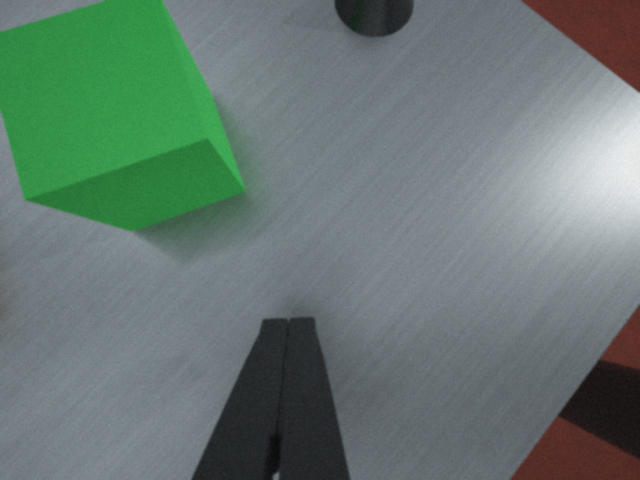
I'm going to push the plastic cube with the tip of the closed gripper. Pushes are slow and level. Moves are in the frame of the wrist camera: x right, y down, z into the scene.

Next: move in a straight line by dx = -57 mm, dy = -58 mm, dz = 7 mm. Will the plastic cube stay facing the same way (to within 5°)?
No
